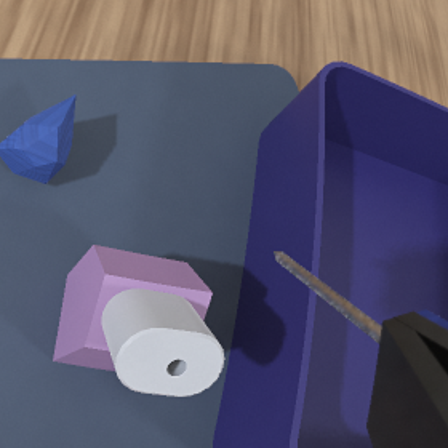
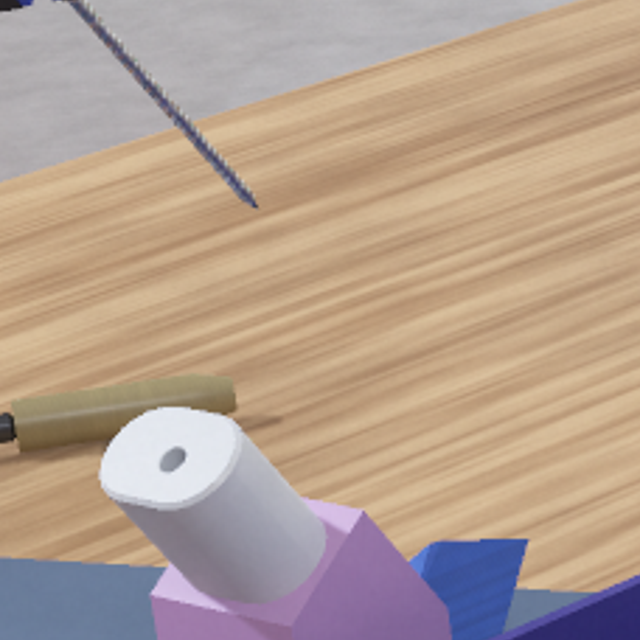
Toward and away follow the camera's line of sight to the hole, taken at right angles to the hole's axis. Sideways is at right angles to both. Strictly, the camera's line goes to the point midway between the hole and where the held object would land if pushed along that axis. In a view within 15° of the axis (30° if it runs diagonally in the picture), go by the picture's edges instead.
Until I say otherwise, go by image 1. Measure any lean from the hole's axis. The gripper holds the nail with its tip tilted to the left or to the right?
The tip is tilted to the right.

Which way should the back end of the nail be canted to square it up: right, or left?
It should be canted right.

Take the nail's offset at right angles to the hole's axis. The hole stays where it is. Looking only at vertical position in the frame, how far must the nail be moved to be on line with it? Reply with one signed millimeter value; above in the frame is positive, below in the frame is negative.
-29.9 mm

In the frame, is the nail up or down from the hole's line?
It's up from the line in the frame.

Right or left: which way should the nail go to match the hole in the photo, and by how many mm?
Left, 12.5 mm
